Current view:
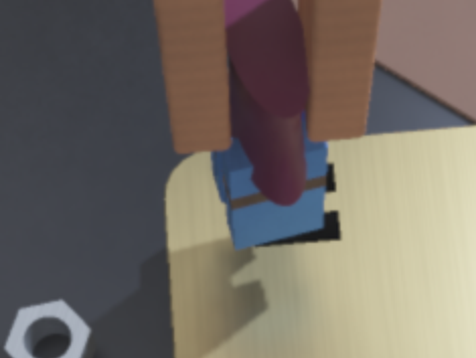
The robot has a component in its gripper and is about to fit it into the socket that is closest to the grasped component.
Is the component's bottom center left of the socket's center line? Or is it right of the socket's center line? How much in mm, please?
Left, 5.0 mm
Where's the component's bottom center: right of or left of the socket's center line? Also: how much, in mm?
Left, 5.0 mm
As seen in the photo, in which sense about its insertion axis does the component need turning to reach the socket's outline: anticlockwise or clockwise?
clockwise
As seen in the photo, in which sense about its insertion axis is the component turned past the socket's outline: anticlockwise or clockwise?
anticlockwise
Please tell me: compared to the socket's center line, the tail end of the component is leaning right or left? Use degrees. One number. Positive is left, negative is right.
1
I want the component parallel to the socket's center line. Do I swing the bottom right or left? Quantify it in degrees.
Left, 1°
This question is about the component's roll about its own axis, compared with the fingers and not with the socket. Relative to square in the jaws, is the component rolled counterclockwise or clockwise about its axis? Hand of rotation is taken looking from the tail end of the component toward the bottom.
Counterclockwise
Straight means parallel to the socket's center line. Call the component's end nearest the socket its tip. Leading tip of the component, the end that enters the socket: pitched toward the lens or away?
Toward the lens
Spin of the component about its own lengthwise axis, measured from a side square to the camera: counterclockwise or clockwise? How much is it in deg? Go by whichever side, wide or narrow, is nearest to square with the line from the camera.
Counterclockwise, 14°
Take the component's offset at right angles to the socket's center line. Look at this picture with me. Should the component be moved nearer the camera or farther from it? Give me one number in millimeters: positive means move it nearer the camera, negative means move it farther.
-7.5 mm
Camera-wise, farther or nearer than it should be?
Nearer
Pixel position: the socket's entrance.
(294, 204)
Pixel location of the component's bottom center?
(267, 203)
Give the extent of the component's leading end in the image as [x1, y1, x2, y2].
[215, 159, 319, 247]
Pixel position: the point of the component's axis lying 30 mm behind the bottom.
(264, 83)
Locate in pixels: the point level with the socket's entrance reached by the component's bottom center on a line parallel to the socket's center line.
(267, 241)
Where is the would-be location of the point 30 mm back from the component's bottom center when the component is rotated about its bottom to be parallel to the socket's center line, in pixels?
(267, 90)
